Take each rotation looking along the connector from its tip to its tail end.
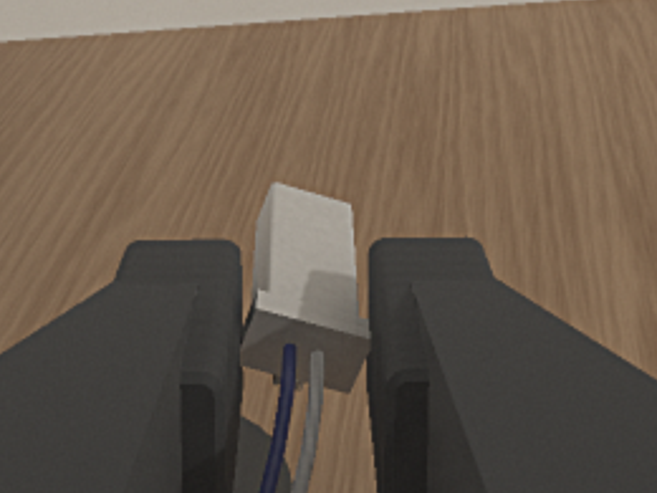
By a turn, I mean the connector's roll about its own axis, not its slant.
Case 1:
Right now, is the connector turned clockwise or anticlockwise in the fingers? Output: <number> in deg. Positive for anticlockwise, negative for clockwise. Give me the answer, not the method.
19
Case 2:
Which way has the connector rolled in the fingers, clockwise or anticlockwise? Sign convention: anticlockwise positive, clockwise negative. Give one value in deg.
19
